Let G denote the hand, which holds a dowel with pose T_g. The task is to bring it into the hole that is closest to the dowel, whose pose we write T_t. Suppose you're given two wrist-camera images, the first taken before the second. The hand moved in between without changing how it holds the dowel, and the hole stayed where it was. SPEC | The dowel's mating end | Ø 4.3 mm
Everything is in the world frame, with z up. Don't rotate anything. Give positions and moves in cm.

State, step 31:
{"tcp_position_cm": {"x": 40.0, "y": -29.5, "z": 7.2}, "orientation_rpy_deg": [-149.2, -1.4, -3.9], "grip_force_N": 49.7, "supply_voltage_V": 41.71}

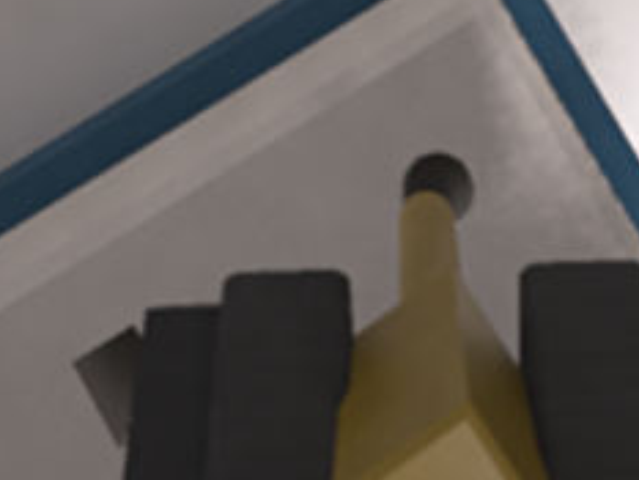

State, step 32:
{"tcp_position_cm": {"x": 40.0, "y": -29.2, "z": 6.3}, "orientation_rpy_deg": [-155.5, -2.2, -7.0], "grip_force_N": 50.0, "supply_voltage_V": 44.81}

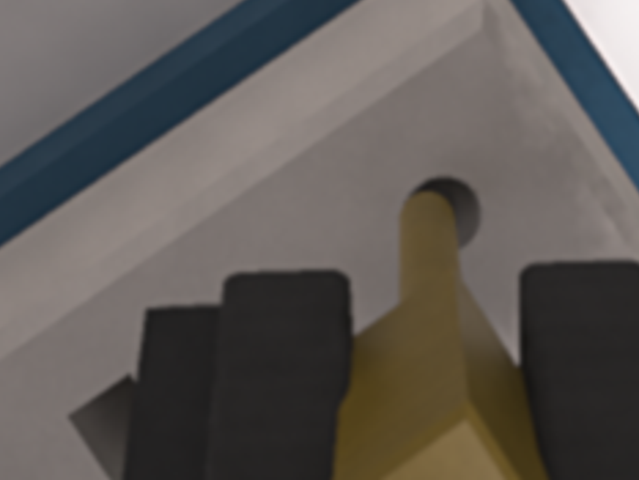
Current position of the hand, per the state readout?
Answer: {"x": 40.0, "y": -29.2, "z": 6.3}
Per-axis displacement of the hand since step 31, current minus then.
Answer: {"x": 0.0, "y": 0.3, "z": -0.9}
